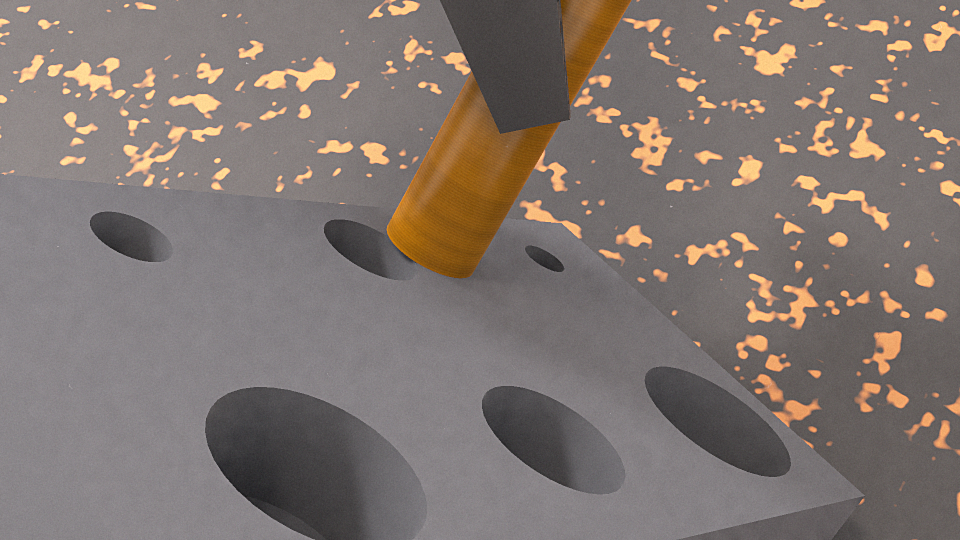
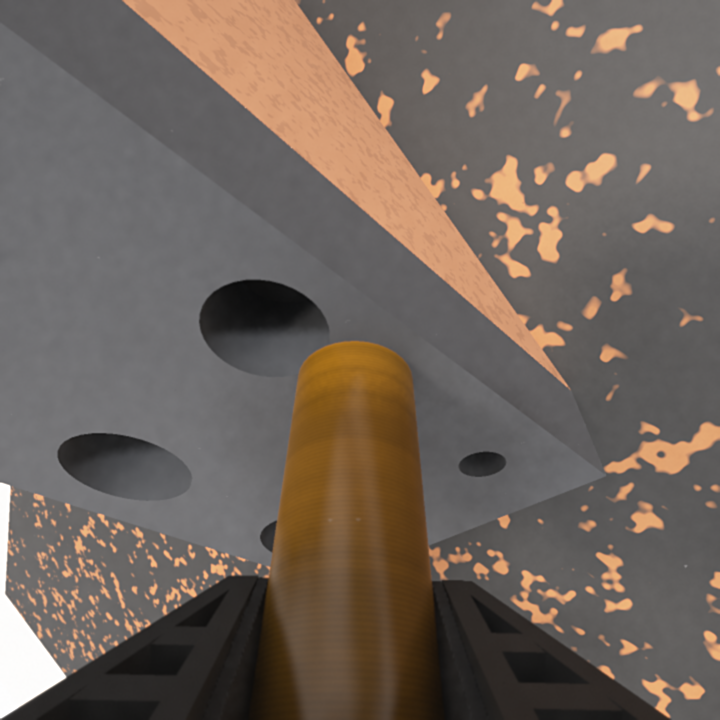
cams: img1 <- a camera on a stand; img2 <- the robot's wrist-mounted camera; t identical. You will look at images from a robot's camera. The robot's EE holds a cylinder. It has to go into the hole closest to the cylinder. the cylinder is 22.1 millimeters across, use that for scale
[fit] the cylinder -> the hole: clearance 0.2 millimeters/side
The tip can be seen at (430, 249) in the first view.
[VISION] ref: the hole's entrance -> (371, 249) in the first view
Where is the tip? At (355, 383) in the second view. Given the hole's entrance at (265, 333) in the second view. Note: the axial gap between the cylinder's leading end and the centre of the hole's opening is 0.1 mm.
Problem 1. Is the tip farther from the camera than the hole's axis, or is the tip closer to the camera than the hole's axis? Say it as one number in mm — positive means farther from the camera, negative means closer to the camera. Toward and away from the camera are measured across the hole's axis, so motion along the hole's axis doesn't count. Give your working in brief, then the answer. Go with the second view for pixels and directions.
The second view: tip at (355, 383), hole at (265, 333)
The first view: tip at (430, 249), hole at (371, 249)
Let g be the gap along the axis, d the offset away from the second view's camera, and s the offset to the right in the second view
s ≈ 17.3 mm
In the second view it looks 5.3 mm out along the axis: 0.68 g + 0.72 d - 0.12 s = 5.3
In the first view it looks 6.4 mm out along the axis: 0.92 g - 0.04 d + 0.38 s = 6.4
Solving: g = 0.2 mm, d = 10.0 mm
Answer: +10.0
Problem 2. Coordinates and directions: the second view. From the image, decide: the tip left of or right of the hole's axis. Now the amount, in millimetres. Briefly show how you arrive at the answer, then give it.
Tip at (355, 383), hole at (265, 333)
Gap along the axis ≈ 0.1 mm
Pushed straight in, it lands at (355, 382)
Its miss has a component of 94.8 px right
Scale that way ≈ 5.47 px/mm
Offset = 94.8 / 5.47 = 17.3 mm
Answer: right, 17.3 mm
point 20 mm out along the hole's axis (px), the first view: (413, 171)
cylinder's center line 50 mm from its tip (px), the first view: (537, 58)
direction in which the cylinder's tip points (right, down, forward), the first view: [-0.47, 0.80, 0.36]
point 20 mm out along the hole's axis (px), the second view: (243, 426)
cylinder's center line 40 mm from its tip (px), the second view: (349, 607)
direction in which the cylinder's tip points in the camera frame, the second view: [0.01, -0.72, 0.69]
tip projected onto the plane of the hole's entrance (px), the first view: (430, 249)
